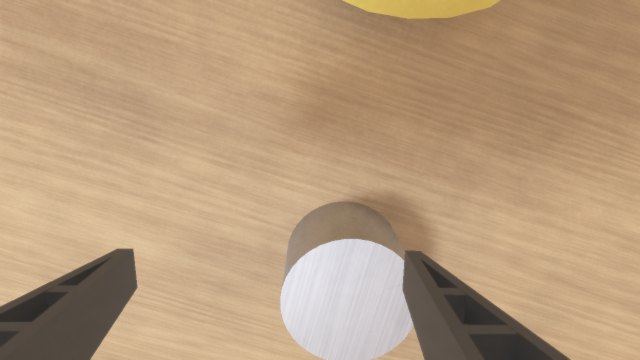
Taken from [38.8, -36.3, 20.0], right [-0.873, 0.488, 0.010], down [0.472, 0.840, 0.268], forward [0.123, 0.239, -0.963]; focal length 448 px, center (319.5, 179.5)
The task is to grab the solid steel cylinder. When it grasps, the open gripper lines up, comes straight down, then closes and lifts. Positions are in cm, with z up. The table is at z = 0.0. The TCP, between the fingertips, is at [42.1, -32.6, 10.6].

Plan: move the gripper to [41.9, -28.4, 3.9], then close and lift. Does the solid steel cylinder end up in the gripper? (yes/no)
yes

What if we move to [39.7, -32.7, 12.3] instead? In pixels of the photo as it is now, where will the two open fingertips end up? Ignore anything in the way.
[202, 249] and [533, 251]
